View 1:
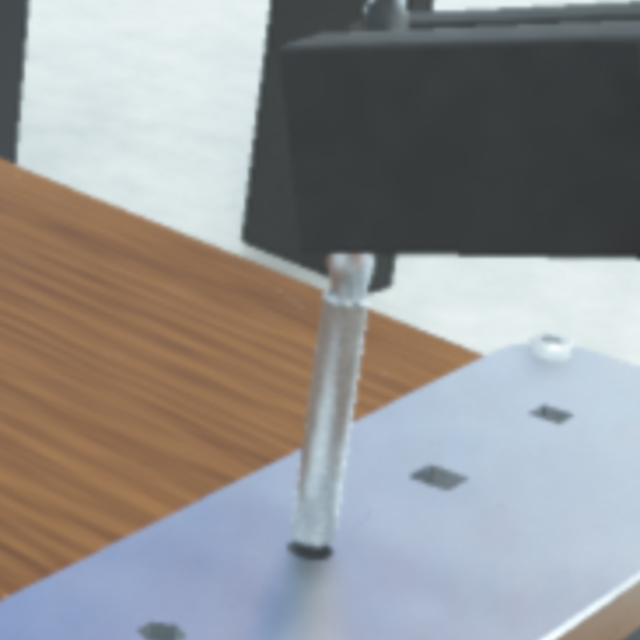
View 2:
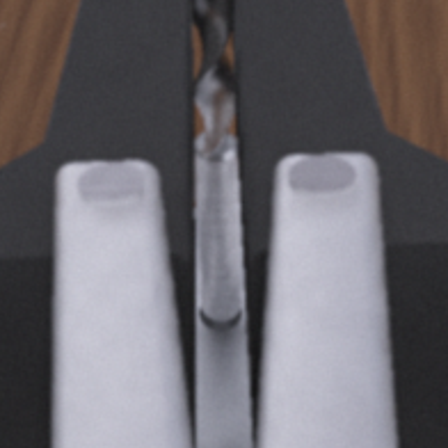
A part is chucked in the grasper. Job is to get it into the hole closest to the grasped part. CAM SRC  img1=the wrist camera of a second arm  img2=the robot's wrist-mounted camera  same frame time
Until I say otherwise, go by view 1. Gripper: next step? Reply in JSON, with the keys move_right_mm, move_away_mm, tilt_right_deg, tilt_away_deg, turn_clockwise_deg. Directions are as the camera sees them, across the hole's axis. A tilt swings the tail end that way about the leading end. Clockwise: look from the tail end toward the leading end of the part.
{"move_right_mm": 0.0, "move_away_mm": -0.1, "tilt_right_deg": 0, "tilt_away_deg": 0, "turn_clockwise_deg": 0}
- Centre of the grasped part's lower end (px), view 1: x=312, y=539
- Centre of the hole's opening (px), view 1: x=310, y=549
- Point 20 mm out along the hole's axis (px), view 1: x=335, y=374
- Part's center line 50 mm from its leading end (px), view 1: x=375, y=80
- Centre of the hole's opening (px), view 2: x=220, y=312
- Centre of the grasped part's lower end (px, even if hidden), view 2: x=221, y=306
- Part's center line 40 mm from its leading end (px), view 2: x=212, y=58
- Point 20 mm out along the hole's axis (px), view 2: x=217, y=198
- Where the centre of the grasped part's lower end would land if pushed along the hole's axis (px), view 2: x=221, y=312
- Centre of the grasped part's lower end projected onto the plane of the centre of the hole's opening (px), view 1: x=310, y=549
